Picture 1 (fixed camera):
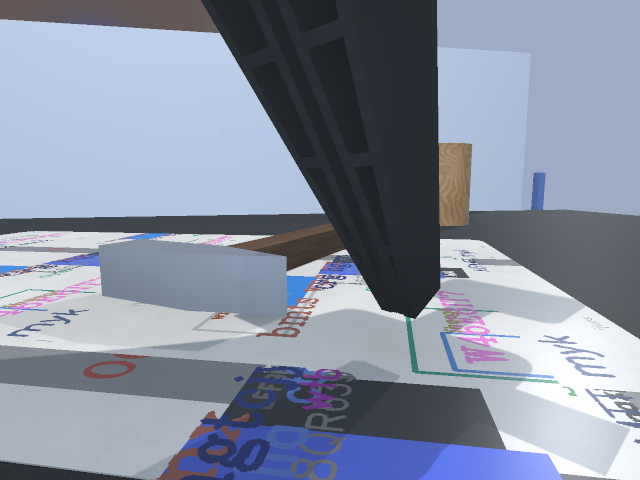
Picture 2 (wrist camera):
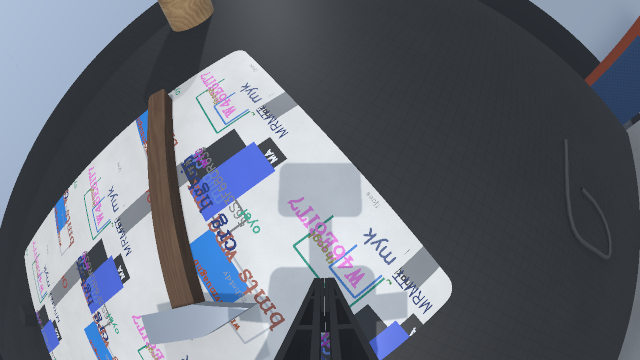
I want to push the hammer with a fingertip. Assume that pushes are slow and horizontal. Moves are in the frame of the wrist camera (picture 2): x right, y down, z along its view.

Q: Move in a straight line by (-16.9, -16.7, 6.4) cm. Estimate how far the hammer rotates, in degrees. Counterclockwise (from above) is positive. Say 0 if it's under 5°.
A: 0
